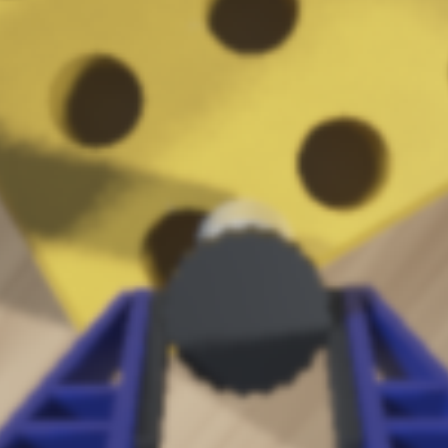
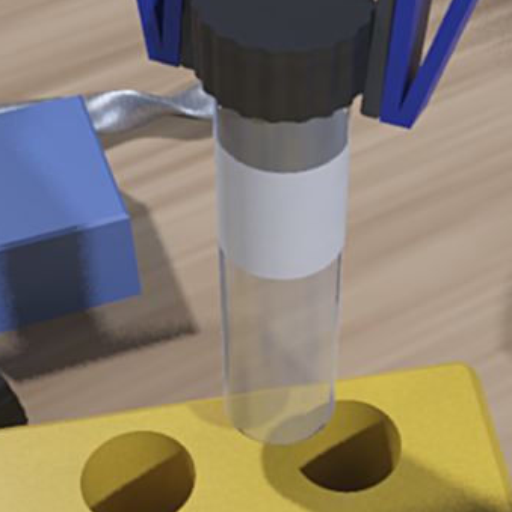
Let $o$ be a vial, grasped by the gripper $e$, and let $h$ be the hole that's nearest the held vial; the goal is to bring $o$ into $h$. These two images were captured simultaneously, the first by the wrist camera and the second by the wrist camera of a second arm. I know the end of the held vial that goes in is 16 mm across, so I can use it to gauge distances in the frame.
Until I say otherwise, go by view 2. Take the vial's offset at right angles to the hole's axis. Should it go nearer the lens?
Yes

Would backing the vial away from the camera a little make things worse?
Yes

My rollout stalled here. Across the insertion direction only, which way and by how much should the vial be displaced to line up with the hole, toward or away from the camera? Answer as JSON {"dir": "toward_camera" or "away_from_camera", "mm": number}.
{"dir": "toward_camera", "mm": 2}

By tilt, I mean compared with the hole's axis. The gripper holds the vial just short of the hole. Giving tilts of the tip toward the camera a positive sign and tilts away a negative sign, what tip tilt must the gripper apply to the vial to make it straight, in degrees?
-3°

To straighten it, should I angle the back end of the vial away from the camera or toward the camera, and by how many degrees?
Toward the camera, 3 degrees

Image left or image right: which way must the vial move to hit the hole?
Image right

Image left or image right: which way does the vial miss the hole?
Image left

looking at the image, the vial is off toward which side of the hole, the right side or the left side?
the left side
